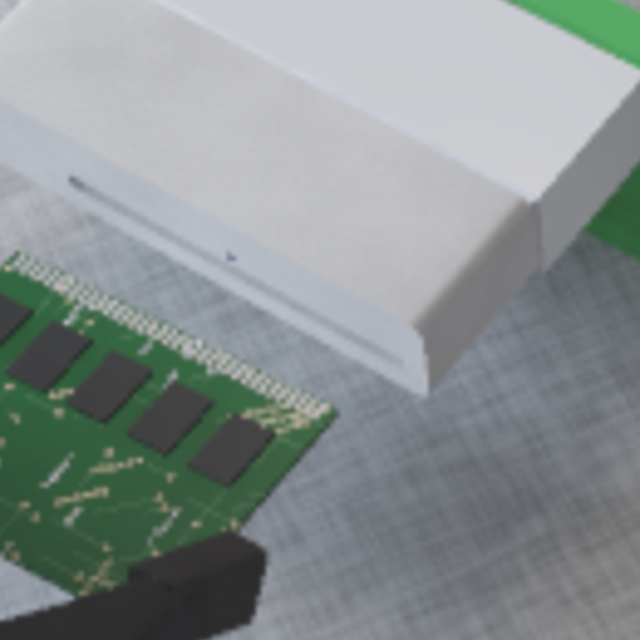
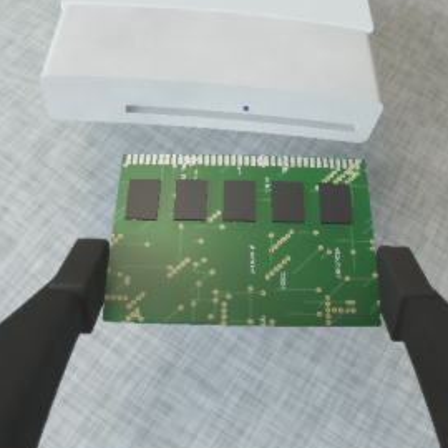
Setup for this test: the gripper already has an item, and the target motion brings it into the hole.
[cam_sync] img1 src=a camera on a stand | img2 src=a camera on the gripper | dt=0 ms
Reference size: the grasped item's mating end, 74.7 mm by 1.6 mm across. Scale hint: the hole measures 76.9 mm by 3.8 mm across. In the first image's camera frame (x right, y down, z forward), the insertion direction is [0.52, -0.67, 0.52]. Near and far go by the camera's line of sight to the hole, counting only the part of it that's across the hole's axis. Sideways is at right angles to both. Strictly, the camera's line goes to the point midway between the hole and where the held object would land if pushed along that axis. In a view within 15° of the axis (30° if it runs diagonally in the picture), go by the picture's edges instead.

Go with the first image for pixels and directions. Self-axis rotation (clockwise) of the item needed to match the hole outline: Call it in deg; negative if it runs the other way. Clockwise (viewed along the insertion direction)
6
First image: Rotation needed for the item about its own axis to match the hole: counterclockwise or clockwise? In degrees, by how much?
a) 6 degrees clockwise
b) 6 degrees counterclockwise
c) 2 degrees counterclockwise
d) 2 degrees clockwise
a
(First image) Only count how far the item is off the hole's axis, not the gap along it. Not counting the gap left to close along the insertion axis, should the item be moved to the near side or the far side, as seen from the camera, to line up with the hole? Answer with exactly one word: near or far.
far
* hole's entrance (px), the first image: (234, 271)
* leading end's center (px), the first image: (175, 329)
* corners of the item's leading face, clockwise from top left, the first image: (24, 252), (331, 404), (333, 410), (26, 258)
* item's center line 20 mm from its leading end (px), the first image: (104, 407)
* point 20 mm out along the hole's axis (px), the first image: (165, 347)
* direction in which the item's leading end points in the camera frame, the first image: [0.52, -0.67, 0.52]
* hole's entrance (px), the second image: (243, 117)
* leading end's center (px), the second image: (244, 156)
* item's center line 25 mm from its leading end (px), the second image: (243, 228)
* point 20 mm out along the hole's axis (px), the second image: (243, 167)
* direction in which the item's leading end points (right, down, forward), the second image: [0.02, -0.91, 0.41]
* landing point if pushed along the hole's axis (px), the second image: (244, 114)
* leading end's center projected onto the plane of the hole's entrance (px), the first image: (233, 266)
